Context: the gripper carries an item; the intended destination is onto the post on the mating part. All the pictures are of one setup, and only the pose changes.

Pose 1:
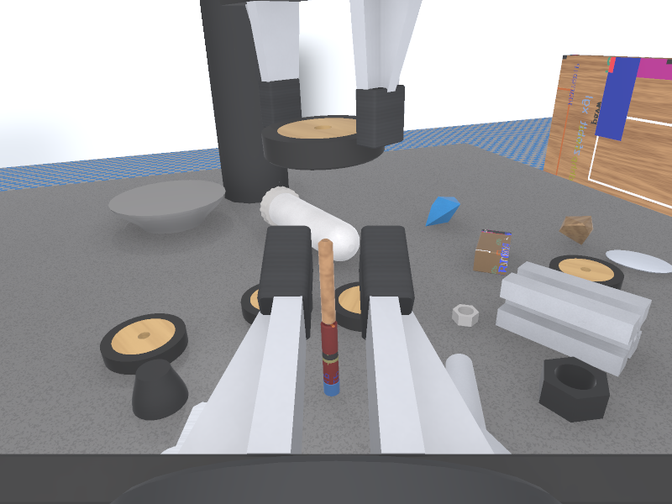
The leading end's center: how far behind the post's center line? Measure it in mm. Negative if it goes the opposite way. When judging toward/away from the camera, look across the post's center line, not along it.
-1.0
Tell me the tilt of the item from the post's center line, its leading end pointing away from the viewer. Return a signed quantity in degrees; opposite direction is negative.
2
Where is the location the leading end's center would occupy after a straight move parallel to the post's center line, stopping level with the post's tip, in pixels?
(328, 241)
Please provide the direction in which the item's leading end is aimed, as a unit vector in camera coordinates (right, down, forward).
[0.05, 0.88, 0.46]

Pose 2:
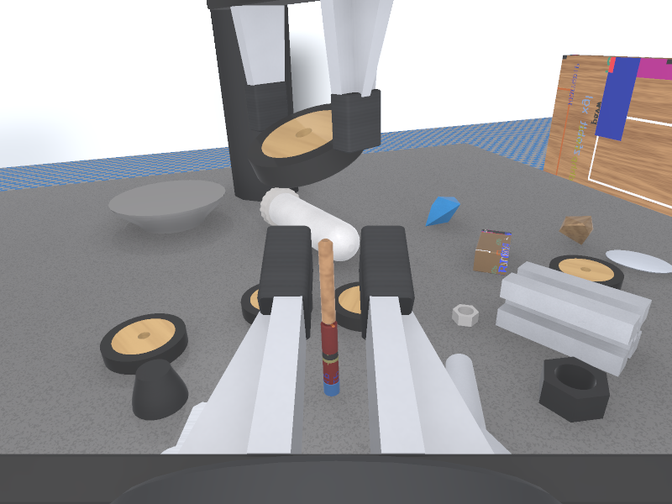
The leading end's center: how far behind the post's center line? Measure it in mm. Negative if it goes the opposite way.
1.2
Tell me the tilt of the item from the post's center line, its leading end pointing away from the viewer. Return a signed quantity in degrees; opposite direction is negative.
13
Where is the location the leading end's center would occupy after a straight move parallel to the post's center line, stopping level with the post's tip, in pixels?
(316, 239)
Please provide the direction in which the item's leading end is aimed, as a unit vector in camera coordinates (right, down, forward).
[0.31, 0.73, 0.61]

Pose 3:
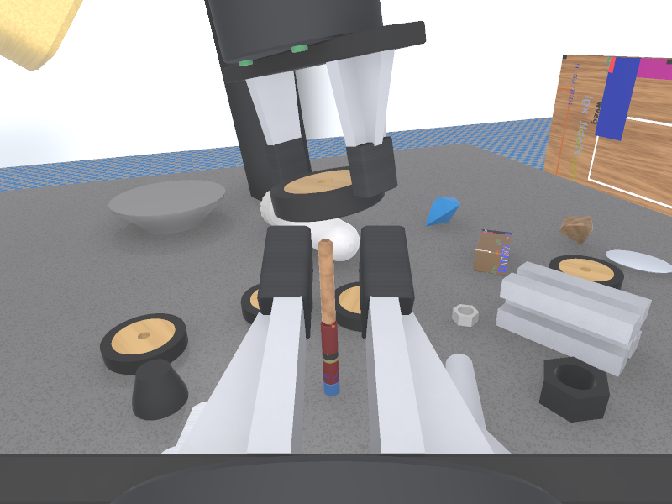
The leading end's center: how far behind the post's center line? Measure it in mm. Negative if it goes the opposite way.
2.2
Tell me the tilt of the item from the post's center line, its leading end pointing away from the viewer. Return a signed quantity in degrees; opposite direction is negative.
-4
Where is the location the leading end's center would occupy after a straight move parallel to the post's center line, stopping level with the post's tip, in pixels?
(330, 237)
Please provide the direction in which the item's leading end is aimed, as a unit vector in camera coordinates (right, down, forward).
[0.17, 0.91, 0.37]

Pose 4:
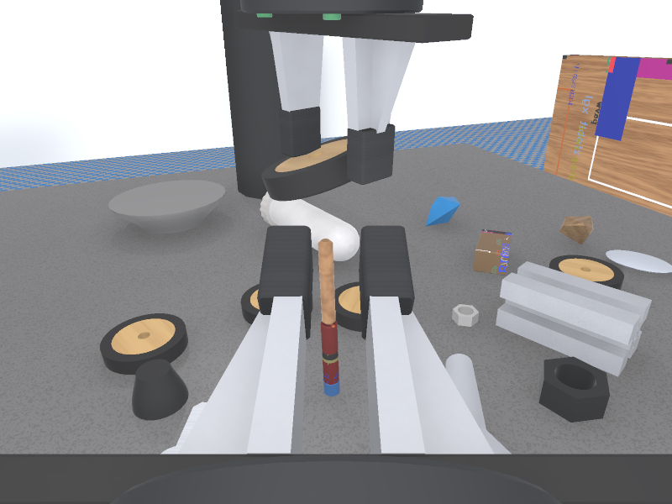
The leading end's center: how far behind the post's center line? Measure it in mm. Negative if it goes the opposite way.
2.0
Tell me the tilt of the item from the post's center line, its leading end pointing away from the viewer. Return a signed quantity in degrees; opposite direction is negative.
-3
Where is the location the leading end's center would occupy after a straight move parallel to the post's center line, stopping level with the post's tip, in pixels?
(326, 238)
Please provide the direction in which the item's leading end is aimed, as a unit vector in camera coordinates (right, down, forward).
[0.32, 0.87, 0.38]

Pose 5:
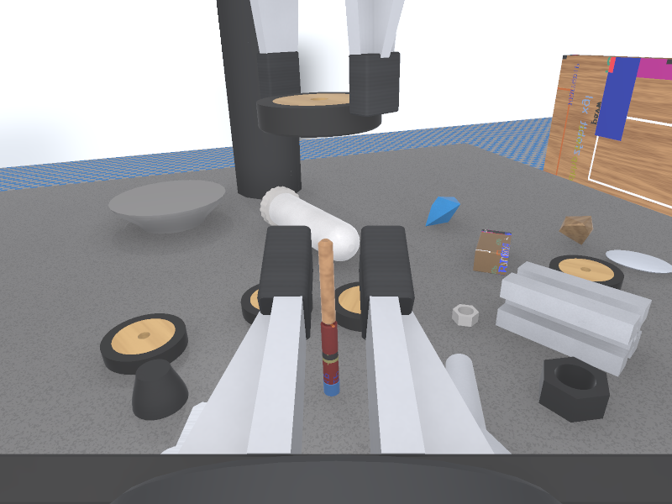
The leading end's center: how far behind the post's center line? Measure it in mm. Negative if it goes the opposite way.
0.0
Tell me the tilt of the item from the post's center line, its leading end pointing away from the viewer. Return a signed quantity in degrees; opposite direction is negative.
0
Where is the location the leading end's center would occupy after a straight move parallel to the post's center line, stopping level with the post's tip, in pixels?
(325, 240)
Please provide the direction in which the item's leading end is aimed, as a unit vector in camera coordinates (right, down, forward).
[0.03, 0.90, 0.43]

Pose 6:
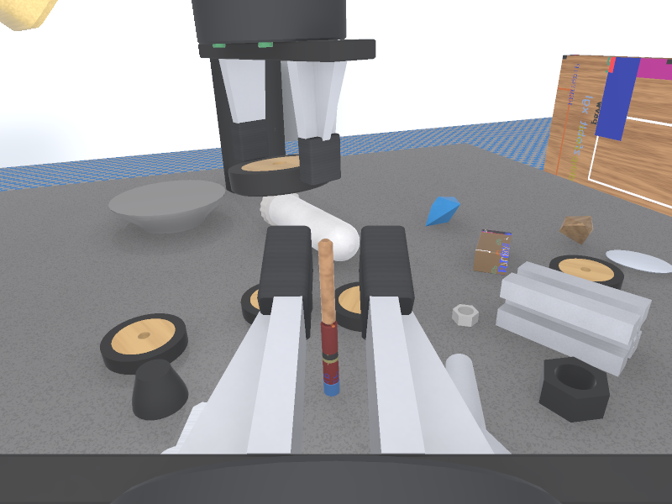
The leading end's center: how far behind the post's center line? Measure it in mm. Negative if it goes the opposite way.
25.0
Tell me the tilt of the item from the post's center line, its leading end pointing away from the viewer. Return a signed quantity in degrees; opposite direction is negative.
-5
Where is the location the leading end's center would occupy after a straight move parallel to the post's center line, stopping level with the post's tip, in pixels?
(285, 220)
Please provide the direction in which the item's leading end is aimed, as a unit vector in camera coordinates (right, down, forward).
[0.10, 0.93, 0.35]

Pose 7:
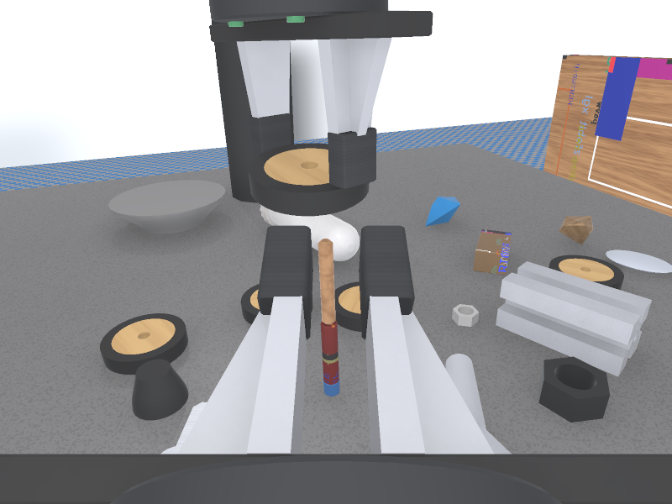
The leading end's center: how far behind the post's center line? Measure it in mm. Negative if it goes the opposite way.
-3.6
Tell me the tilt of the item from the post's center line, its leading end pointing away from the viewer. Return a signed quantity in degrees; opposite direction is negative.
9
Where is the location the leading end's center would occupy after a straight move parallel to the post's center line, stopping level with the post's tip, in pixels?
(313, 244)
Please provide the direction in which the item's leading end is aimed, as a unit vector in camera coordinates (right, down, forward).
[0.00, 0.83, 0.56]

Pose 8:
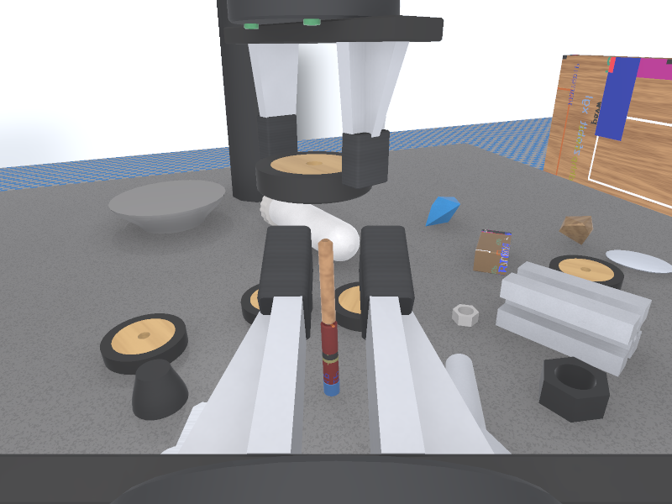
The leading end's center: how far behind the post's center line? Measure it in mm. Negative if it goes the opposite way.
1.1
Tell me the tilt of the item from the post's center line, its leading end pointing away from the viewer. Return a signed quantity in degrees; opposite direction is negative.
-1
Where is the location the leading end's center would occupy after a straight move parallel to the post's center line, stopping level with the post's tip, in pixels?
(317, 239)
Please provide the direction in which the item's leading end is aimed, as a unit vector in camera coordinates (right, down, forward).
[0.00, 0.91, 0.41]
